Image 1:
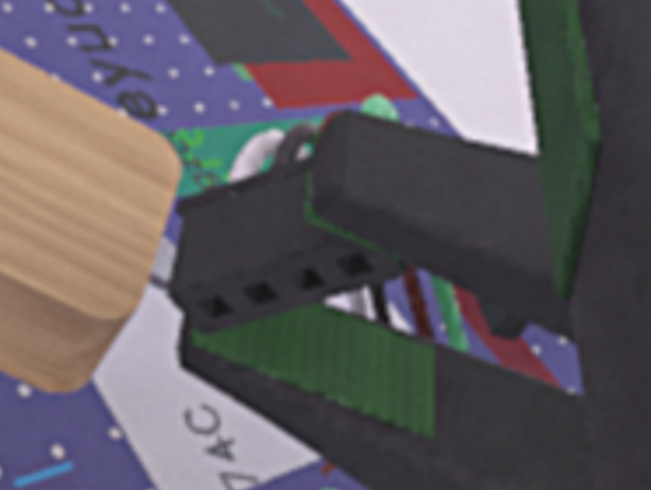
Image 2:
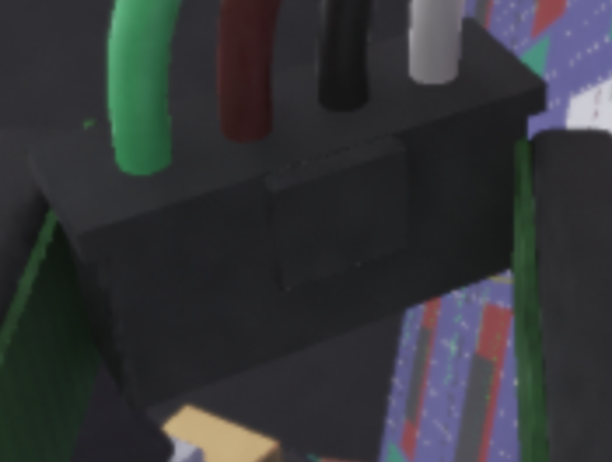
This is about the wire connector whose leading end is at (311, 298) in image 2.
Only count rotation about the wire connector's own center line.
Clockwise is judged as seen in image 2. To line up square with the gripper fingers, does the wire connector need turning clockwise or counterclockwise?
Clockwise
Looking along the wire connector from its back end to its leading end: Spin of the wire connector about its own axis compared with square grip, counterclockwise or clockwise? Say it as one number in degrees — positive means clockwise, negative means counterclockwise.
-31
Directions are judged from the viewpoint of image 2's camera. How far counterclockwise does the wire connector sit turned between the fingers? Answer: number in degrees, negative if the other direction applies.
31
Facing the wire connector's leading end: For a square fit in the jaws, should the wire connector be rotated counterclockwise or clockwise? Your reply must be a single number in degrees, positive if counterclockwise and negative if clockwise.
31
